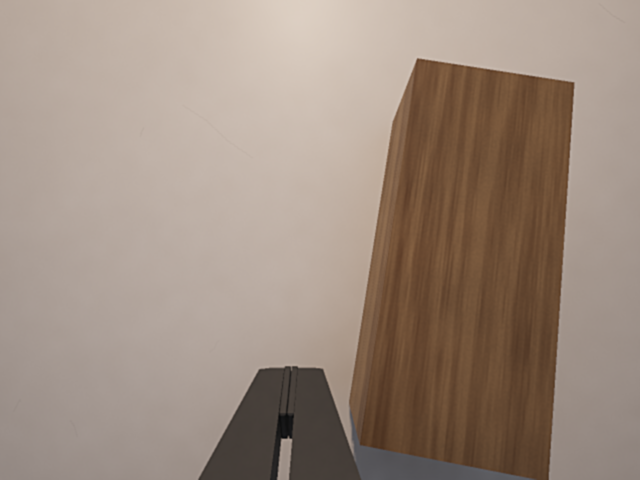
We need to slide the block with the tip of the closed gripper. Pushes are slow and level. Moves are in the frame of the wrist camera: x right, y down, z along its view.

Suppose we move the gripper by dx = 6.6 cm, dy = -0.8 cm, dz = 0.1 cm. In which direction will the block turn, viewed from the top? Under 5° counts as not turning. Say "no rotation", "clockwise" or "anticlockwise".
anticlockwise

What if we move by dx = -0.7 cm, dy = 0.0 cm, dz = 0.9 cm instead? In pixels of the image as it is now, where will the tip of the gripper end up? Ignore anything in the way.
(272, 367)

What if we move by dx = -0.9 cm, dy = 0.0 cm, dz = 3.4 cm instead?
(276, 346)

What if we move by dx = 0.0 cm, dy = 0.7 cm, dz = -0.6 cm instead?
(290, 406)

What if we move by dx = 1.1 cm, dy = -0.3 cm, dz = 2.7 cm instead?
(326, 344)

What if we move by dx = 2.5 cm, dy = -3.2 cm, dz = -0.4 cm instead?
(373, 278)
